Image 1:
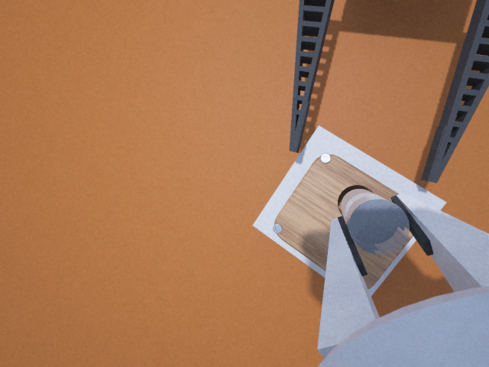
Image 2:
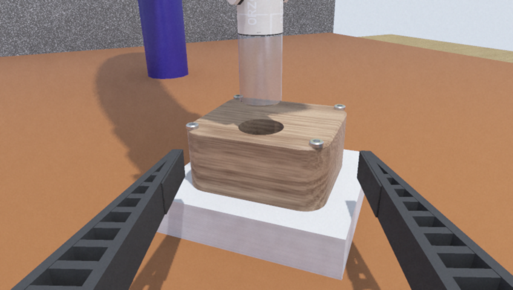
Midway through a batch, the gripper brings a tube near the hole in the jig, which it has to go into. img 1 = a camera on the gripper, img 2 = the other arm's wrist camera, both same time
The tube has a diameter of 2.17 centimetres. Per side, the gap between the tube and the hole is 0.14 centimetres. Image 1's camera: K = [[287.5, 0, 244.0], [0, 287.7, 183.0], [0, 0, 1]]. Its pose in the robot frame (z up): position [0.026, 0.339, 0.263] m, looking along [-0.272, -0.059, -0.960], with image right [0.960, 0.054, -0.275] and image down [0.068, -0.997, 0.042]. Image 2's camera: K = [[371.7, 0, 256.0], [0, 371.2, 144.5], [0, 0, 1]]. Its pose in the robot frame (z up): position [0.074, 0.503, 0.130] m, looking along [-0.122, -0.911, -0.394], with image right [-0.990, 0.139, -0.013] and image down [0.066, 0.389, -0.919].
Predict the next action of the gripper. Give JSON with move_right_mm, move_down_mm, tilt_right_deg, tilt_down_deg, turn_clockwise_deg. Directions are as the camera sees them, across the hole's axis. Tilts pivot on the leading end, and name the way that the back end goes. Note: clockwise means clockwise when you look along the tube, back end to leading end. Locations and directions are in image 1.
{"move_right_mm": 0.0, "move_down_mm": -0.2, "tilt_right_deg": 0, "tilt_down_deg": 0, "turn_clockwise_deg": 0}
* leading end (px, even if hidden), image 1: x=359, y=206
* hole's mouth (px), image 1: x=357, y=203
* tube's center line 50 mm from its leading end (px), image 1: x=371, y=219
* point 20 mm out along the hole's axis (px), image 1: x=360, y=207
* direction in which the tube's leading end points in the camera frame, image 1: [0.27, -0.04, 0.96]
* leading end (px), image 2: x=260, y=101
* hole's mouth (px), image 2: x=261, y=126
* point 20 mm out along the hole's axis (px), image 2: x=260, y=90
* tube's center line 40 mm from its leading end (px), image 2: x=260, y=20
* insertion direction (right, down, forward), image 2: [0.01, 0.92, 0.39]
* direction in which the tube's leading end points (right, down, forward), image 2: [0.01, 0.92, 0.40]
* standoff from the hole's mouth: 14.1 mm
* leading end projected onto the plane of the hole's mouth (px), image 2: x=261, y=126
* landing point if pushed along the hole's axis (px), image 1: x=356, y=203
